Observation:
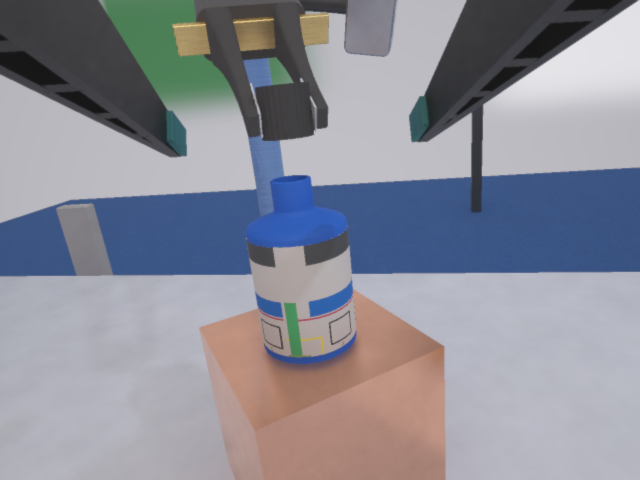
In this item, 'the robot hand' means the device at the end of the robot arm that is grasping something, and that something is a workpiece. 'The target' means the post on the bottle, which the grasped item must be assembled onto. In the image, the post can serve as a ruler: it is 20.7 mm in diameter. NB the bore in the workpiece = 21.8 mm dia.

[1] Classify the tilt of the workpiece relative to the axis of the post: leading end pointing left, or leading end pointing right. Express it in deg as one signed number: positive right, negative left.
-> 0
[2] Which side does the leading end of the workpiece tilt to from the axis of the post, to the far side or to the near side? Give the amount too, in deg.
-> 0°
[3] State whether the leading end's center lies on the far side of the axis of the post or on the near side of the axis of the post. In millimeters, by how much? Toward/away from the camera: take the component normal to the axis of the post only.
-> Can't tell exactly from this view: probably between 6.0 mm to the near side and 6.0 mm to the far side. I'd look again from closer, or from another side.
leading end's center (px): [288, 137]
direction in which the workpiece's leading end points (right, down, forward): [0.10, 0.94, 0.32]
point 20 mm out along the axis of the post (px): [285, 138]
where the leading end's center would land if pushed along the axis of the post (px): [293, 178]
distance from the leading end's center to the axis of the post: 1.5 mm
